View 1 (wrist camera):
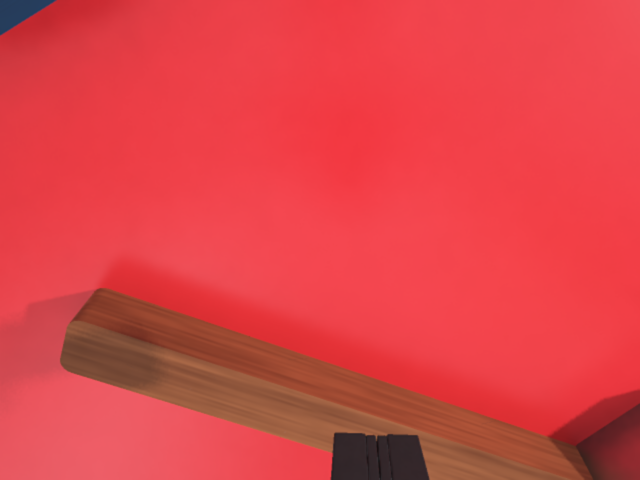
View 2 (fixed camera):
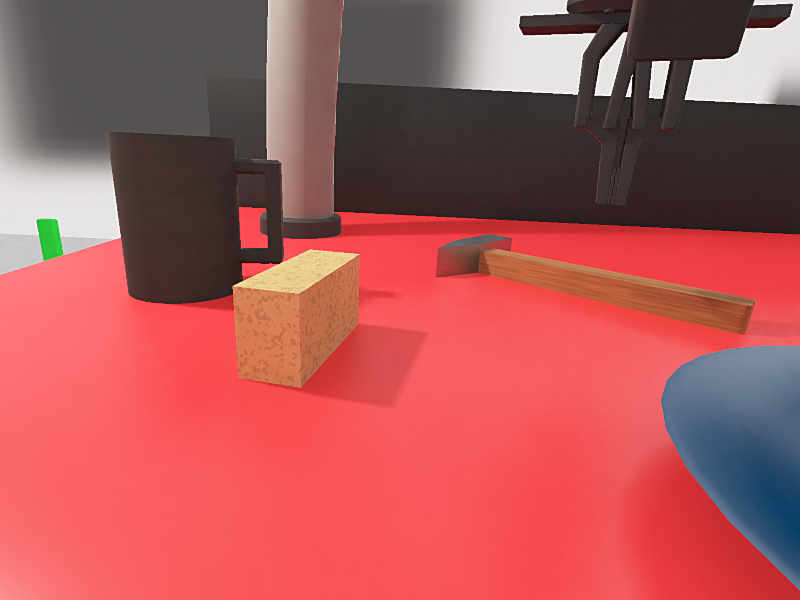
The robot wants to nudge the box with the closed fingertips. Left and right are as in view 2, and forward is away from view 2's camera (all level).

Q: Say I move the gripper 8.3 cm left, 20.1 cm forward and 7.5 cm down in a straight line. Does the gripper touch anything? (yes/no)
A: yes
